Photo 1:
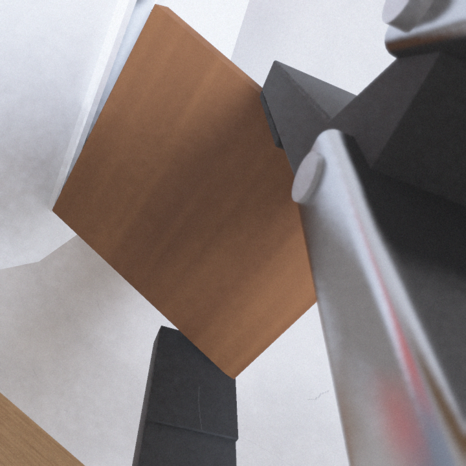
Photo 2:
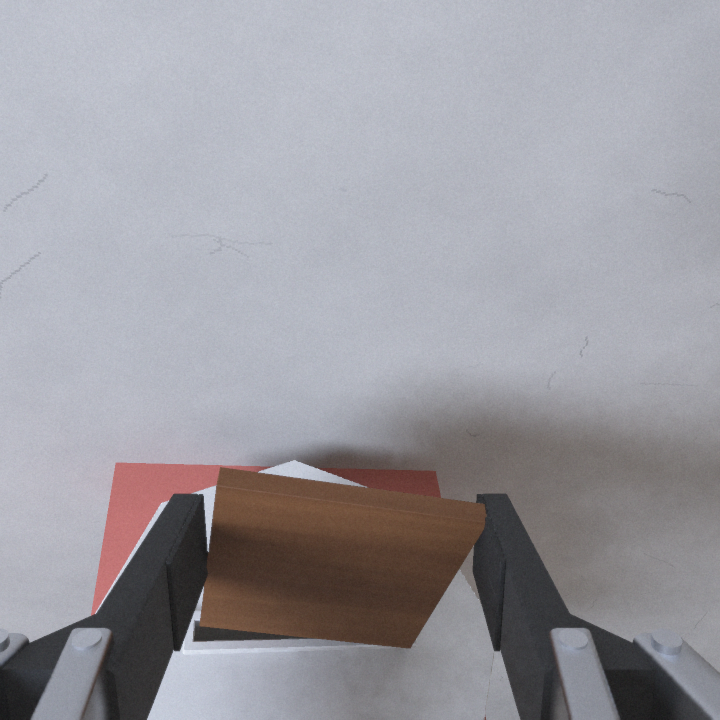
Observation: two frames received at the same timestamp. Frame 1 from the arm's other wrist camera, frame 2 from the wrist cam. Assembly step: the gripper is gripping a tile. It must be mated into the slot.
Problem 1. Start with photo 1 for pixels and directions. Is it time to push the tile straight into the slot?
No. Tilt the tile's back end 3.4° toward the viewer, pivoting on its leading end. Roll it 7.2° anticlockwise, as seen from its back end. Shift the tile 1.2 mm toward the top of the picture. Then guide it straight in.
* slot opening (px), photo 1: (103,114)
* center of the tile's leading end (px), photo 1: (102,120)
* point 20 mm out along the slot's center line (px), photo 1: (162,168)
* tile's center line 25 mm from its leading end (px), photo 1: (178,188)
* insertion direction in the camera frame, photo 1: [-0.73, -0.67, 0.14]
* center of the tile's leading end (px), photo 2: (307,629)
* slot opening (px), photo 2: (303,627)
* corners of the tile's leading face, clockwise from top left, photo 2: (202,608), (409,631), (410,649), (199,626)
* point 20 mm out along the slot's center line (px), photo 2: (314,598)
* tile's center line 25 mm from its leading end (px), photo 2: (323,586)
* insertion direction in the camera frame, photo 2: [-0.20, 0.67, 0.72]
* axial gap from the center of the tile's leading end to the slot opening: 0.8 mm
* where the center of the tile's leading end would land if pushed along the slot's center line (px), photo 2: (307,630)
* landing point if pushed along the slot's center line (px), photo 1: (100,118)

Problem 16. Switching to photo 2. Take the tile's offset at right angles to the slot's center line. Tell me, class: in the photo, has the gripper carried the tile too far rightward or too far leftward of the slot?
It has carried it too far rightward.
